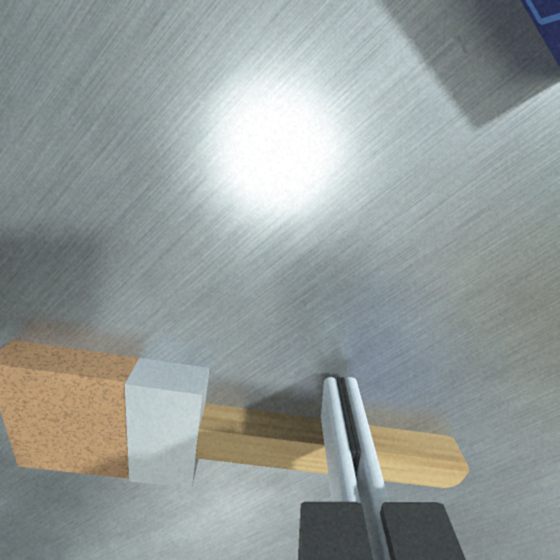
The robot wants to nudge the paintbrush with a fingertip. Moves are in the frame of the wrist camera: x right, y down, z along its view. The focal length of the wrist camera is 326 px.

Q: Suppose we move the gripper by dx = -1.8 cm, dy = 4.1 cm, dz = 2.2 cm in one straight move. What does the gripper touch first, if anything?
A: The paintbrush
